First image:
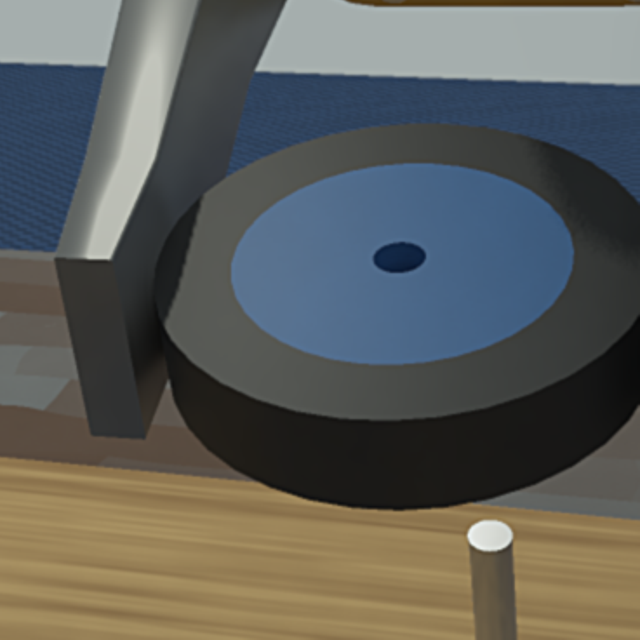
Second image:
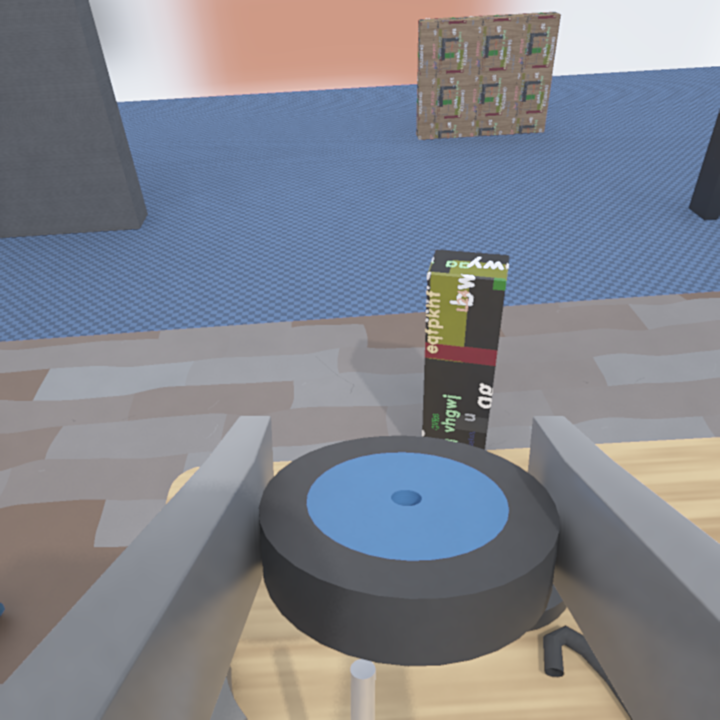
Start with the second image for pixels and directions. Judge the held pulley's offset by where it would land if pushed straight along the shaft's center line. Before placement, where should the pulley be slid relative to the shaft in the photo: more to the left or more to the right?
It should be slid more to the left.
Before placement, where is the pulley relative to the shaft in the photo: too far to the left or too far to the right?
It's too far to the right.
